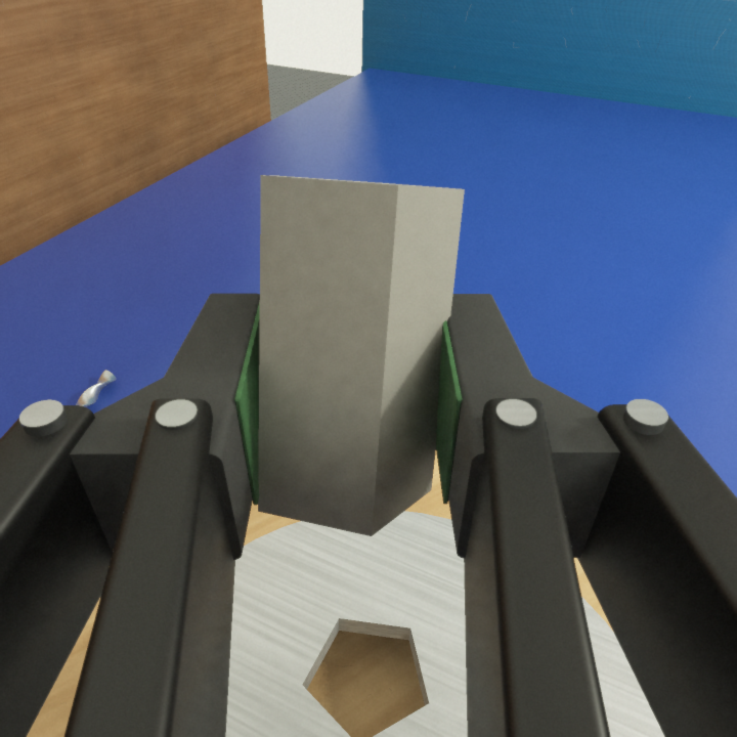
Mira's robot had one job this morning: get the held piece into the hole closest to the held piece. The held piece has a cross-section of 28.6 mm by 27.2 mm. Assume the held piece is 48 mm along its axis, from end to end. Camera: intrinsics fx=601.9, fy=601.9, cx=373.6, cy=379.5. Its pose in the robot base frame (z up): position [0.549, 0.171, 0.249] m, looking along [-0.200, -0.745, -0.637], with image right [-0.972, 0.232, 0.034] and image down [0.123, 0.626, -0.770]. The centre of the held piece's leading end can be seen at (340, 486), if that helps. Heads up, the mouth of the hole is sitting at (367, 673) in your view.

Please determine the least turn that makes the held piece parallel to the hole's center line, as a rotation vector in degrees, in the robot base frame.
[-20, 7, 0]
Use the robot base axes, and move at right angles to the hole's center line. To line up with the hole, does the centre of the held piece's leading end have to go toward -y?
No
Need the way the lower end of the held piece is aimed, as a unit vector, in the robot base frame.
[0.12, 0.34, -0.93]
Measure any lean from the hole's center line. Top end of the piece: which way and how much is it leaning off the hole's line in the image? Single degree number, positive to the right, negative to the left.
2.0°
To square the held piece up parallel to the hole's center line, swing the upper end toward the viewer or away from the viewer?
Toward
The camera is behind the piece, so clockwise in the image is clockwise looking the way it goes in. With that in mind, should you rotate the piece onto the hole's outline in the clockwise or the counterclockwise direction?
Rotate it in the clockwise direction.
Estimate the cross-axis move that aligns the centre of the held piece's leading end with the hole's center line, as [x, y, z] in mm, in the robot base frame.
[-6.2, 1.3, 0.0]
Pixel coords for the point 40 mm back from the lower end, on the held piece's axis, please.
(354, 237)
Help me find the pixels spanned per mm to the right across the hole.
4.3
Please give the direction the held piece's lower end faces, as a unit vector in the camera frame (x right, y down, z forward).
[-0.07, 0.95, 0.32]
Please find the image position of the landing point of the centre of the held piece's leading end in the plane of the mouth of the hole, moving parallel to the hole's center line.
(341, 673)
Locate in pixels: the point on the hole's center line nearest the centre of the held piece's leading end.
(378, 486)
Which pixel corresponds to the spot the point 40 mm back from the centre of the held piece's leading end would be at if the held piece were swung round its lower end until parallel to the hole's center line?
(340, 270)
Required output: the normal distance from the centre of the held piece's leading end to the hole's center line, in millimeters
6.3 mm
